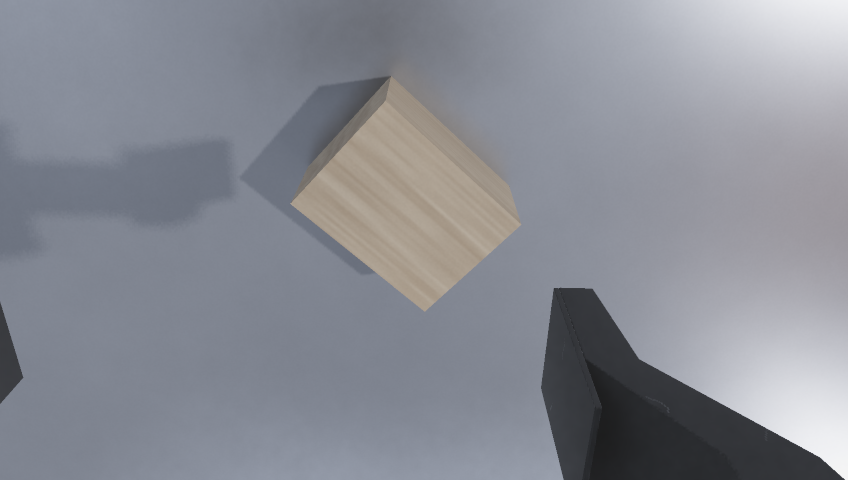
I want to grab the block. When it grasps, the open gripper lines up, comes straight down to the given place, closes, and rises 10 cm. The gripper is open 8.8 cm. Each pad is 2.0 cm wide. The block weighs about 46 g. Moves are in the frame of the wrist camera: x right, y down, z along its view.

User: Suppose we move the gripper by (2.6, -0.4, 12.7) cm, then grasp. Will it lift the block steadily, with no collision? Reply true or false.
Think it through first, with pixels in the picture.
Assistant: Open fingertips: (308, 269) and (553, 274)
Their height above the table: 0.8 cm
Way in: clear.
The fingers overlap it by 2.5 cm from their tips.
They only catch its edge, so the first finger pushes it aside.
Answer: false
